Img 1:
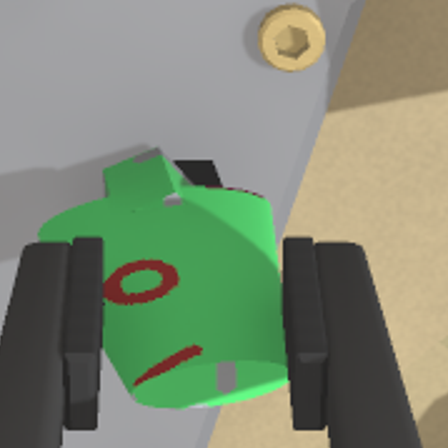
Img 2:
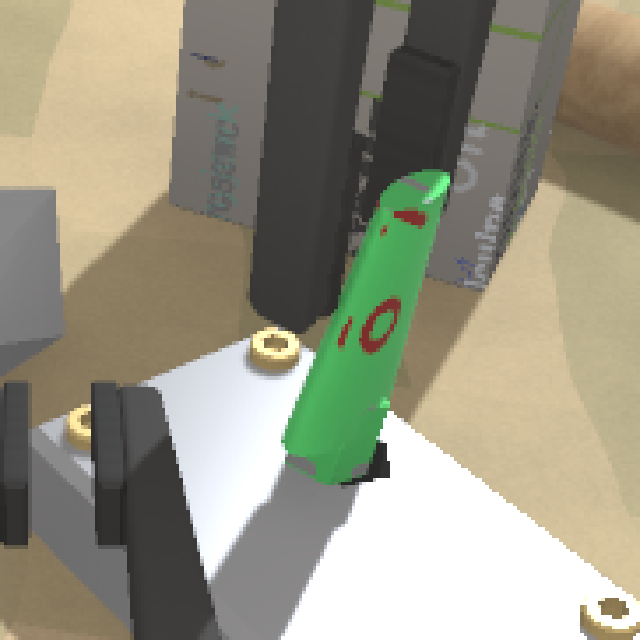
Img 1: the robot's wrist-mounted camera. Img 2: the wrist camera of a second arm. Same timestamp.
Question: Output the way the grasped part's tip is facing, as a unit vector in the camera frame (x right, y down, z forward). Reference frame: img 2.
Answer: [-0.18, 0.81, 0.56]
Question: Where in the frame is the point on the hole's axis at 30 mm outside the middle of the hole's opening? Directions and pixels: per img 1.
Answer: [185, 366]
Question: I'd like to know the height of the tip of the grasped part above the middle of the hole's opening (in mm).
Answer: 1 mm
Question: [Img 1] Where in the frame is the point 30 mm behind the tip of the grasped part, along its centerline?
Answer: [208, 374]
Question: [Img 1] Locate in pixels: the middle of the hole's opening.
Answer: [182, 200]
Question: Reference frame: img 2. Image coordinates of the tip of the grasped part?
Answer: [322, 461]
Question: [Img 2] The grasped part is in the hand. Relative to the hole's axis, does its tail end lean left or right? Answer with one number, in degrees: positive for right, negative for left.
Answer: 7.8
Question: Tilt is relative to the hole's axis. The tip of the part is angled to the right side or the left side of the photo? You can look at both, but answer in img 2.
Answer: It is angled to the left side.
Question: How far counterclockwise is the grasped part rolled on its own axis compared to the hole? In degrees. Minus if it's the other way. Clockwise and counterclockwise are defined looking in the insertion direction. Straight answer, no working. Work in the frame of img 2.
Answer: 18.7
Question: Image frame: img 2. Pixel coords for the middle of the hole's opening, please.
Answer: [351, 458]
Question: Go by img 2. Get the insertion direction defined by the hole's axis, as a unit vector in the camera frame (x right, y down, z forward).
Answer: [-0.02, 0.77, 0.64]
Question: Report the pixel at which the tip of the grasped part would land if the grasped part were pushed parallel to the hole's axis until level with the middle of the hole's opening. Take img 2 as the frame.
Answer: [321, 468]
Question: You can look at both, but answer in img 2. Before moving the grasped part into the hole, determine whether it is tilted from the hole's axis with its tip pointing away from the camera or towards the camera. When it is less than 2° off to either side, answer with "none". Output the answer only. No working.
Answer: Towards
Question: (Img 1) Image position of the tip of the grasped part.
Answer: [144, 189]
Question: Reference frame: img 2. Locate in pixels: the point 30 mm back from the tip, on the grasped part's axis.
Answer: [410, 204]
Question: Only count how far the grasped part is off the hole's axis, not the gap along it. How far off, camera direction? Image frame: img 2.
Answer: 2 mm too close to the camera.
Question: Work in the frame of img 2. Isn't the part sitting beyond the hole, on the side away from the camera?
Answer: No
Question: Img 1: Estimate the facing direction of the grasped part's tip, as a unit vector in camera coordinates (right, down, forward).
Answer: [-0.18, -0.52, 0.83]
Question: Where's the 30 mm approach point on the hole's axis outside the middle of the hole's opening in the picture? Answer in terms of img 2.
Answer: [395, 213]
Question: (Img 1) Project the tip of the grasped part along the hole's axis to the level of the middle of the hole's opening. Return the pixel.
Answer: [144, 185]
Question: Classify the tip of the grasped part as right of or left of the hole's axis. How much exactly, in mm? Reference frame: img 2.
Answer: Left, 3 mm
